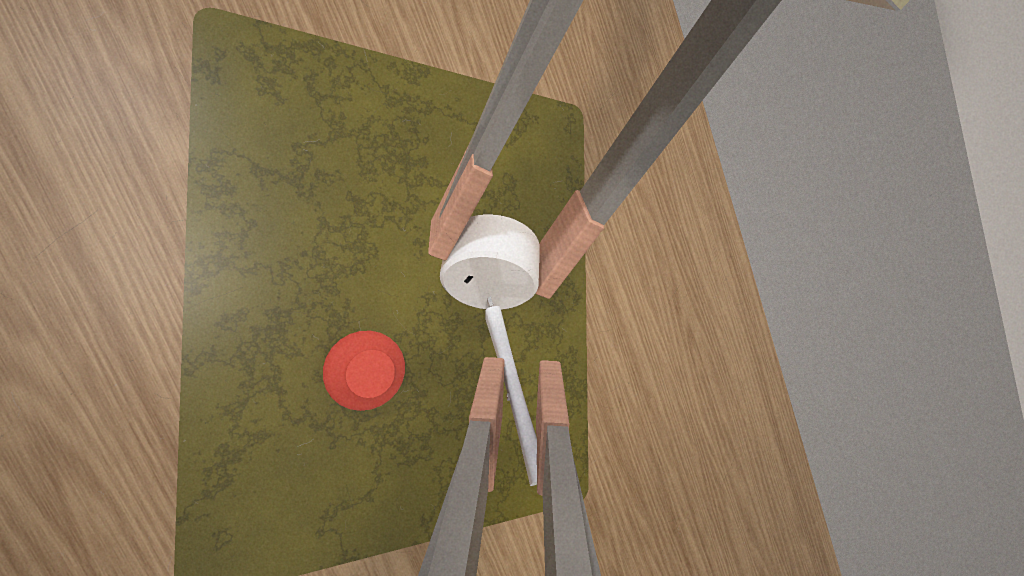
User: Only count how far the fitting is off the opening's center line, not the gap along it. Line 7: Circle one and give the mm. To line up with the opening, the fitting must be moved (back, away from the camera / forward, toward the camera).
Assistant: Forward, toward the camera, 4.6 mm
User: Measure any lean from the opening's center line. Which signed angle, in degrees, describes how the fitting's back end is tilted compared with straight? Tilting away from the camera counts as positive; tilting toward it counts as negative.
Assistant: +3°
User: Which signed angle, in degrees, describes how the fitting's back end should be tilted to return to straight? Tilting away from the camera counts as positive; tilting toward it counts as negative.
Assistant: -3°
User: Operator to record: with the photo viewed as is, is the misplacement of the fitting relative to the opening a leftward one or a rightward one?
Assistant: Rightward
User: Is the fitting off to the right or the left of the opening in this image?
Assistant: The right
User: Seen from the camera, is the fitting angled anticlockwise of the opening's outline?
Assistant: Yes
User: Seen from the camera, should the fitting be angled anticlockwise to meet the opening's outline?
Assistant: No
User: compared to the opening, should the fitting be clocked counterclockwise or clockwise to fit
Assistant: clockwise
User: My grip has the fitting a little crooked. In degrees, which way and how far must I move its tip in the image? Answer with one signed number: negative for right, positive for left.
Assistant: -19°
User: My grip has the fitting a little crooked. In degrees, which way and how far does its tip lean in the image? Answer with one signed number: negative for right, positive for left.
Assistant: 19°
